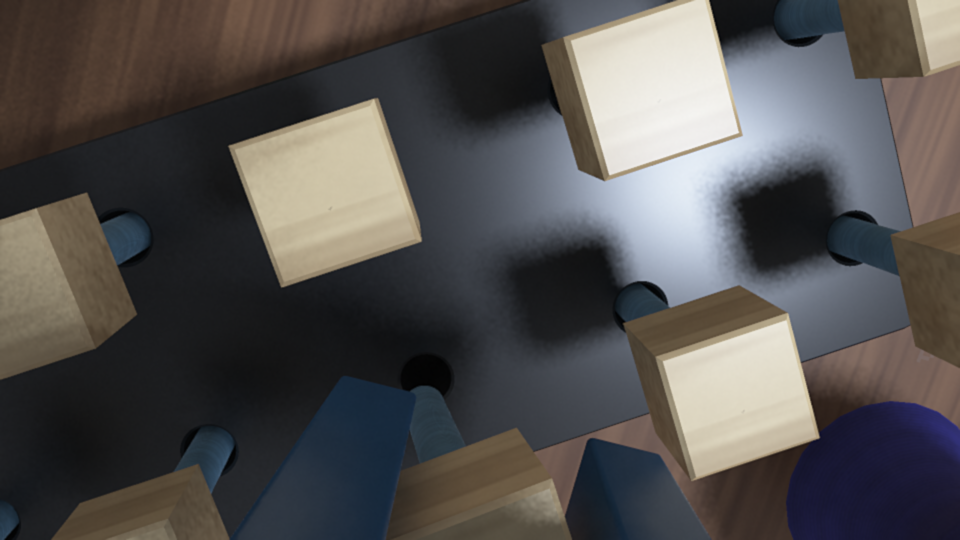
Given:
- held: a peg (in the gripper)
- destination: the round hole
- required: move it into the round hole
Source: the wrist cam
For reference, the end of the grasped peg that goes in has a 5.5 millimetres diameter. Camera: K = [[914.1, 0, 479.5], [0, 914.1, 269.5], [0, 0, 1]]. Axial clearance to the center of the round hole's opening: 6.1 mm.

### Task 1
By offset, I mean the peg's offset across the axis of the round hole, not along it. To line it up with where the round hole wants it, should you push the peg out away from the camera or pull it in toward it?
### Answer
Pull in

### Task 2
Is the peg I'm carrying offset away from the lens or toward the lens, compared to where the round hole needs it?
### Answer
It's offset away from the lens.

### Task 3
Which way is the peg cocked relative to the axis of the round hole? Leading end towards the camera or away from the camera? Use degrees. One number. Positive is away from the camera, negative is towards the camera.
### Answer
4

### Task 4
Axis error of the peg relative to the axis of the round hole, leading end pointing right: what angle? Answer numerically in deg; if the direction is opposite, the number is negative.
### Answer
-5
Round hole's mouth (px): [426, 379]
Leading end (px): [423, 405]
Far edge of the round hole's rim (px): [427, 404]
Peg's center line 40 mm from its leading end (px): [469, 522]
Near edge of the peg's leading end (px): [422, 385]
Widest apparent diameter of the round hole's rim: 51 px
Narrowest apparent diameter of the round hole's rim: 49 px
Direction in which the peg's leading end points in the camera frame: [-0.16, -0.12, 0.98]
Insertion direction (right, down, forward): [-0.08, -0.19, 0.98]
